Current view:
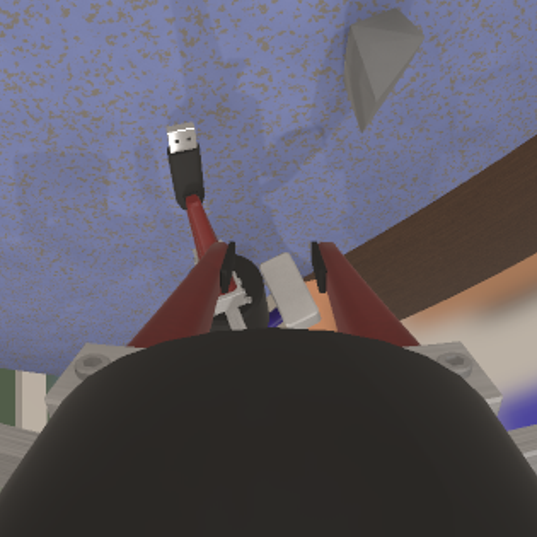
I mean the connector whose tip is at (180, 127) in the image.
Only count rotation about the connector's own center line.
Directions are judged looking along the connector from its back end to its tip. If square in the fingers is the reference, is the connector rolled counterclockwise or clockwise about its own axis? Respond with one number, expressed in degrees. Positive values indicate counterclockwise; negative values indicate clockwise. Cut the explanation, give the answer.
3.2
